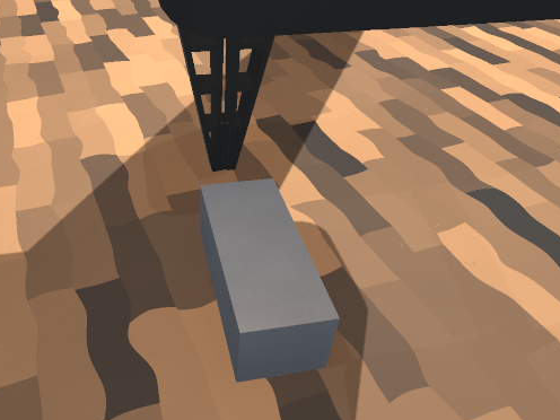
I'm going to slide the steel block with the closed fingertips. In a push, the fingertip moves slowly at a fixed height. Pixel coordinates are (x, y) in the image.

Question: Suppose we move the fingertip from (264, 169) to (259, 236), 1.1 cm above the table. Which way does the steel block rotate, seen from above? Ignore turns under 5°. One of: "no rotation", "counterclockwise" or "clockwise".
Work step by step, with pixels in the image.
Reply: In the image, it goes mostly down.
The center of mass is at (257, 268).
The push's line passes through the center of mass.
Pushing down, through the center of mass, slides it with almost no turn.
Answer: no rotation
